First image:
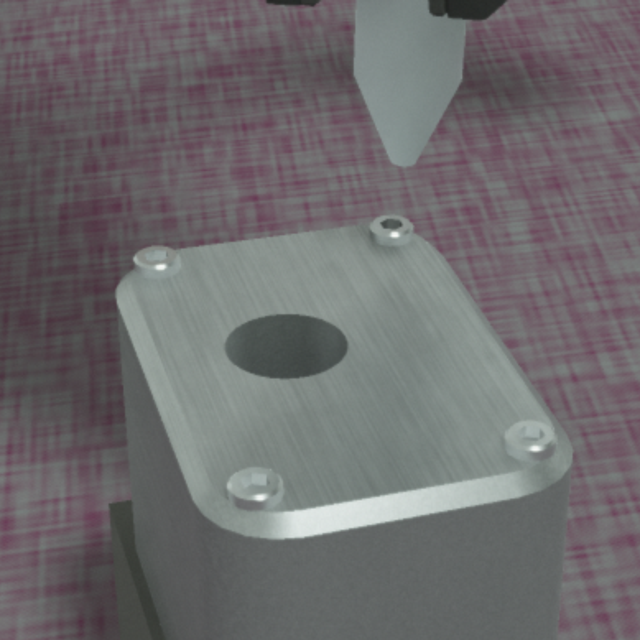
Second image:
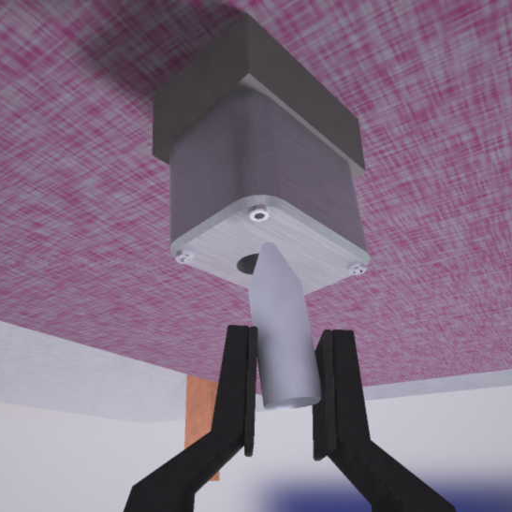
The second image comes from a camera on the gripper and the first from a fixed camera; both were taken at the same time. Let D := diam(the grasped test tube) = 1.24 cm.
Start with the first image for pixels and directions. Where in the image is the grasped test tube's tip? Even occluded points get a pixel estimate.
[403, 160]
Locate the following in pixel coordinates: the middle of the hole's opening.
[286, 345]
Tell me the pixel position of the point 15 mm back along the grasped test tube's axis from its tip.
[409, 42]
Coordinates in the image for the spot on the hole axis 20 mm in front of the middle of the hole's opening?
[283, 180]
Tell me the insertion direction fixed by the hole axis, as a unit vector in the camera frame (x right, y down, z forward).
[-0.03, 0.84, 0.55]
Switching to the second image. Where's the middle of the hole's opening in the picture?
[258, 264]
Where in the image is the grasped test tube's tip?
[268, 245]
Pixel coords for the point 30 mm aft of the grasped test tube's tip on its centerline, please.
[287, 368]
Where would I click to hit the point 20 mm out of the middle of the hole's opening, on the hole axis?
[264, 326]
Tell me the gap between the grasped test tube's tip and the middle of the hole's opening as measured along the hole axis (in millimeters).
10.3 mm
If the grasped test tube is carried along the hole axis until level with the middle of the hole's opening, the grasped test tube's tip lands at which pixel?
[264, 210]
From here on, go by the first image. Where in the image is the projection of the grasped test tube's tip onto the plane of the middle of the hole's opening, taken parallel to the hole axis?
[401, 237]
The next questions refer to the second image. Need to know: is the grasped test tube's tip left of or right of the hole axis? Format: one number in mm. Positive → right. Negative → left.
3.0
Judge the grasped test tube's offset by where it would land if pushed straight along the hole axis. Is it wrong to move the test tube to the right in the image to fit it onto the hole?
Yes
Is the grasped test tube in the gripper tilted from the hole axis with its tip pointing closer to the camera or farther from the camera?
closer
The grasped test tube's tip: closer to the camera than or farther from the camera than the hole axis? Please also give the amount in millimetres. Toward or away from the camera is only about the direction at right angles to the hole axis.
closer, 27.8 mm
